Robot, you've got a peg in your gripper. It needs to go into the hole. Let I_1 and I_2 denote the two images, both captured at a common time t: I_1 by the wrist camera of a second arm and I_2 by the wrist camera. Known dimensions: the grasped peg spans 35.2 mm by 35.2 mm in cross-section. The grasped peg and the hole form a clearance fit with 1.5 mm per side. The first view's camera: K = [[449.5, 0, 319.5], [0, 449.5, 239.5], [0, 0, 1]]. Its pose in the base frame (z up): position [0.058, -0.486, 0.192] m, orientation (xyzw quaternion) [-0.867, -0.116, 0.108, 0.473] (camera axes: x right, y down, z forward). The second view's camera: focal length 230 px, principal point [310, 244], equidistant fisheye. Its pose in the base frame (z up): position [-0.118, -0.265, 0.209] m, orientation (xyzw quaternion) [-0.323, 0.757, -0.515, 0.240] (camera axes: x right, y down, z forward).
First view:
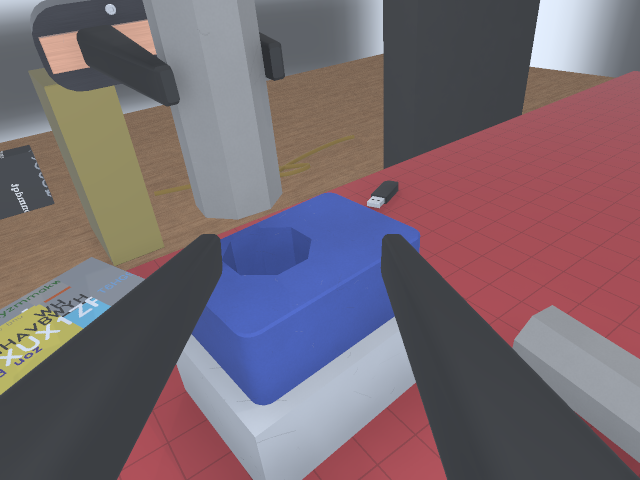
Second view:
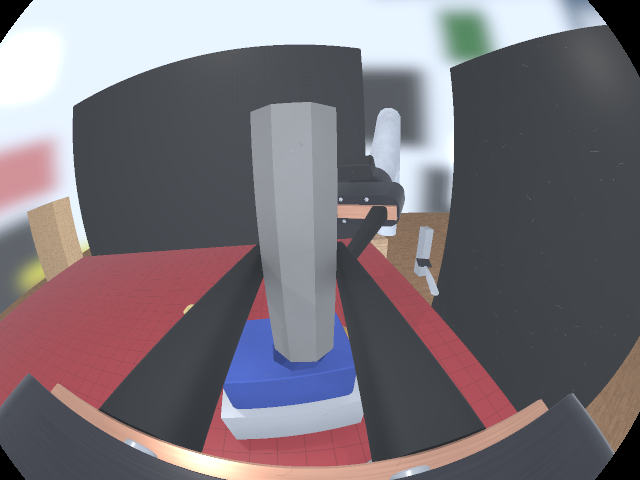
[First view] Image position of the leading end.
[239, 199]

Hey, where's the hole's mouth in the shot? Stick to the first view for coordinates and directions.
[267, 249]

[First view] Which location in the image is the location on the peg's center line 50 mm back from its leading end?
[215, 81]

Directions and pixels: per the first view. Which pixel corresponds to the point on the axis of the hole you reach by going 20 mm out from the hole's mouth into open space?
[260, 210]

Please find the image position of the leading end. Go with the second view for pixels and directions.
[304, 340]

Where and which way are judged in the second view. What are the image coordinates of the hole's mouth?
[299, 349]

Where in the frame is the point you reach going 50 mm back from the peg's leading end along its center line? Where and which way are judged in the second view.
[300, 271]

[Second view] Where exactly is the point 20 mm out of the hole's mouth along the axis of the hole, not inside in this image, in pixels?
[297, 329]

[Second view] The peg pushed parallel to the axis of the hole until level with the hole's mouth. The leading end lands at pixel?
[305, 362]

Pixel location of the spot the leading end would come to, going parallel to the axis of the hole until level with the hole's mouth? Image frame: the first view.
[247, 240]

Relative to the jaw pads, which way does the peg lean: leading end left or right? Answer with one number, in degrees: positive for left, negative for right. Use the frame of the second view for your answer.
-1

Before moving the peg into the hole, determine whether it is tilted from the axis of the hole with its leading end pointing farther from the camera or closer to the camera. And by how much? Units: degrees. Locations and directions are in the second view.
farther, 1 degree

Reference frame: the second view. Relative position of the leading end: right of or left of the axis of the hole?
right

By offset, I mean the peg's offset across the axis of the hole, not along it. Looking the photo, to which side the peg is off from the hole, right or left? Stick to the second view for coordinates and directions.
Right

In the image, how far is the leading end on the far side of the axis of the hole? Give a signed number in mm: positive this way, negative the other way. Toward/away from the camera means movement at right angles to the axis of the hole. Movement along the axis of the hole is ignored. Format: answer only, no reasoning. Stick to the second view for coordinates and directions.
-12.7

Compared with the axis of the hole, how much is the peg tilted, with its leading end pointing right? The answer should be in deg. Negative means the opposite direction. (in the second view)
0

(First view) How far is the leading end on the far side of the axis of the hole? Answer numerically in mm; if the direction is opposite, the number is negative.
+10.4

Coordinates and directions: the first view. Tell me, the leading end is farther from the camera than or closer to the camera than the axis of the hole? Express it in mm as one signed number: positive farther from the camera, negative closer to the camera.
+10.4

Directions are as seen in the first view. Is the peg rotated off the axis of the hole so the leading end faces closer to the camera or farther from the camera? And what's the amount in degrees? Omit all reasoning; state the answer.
closer, 1 degree
